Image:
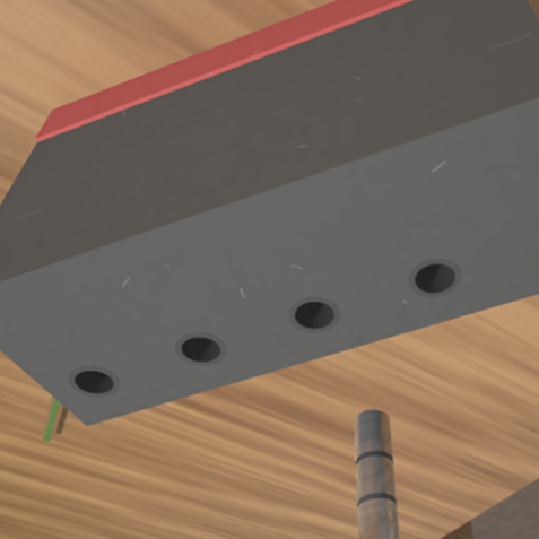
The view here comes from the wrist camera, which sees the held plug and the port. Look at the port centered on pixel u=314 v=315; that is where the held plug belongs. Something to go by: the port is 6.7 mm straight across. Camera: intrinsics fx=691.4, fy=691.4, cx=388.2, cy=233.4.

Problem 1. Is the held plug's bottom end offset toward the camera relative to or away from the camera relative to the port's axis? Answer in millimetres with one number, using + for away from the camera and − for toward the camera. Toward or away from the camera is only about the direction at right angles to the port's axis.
18.0
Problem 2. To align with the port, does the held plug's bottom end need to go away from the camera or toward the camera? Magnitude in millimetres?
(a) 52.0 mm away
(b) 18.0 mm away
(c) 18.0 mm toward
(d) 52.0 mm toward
c
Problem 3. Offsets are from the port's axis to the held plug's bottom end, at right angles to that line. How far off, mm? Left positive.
-9.6 mm
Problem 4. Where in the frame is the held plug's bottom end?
(371, 416)
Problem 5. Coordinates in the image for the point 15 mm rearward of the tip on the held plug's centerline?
(376, 494)
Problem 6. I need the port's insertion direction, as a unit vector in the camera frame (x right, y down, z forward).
[-0.07, -0.64, 0.76]
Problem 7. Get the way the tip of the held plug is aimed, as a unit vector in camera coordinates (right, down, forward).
[-0.07, -0.64, 0.76]
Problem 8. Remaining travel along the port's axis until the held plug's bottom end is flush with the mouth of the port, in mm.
8.0 mm
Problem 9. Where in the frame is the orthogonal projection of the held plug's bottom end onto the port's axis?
(313, 351)
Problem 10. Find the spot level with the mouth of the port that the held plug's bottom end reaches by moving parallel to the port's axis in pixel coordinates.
(369, 379)
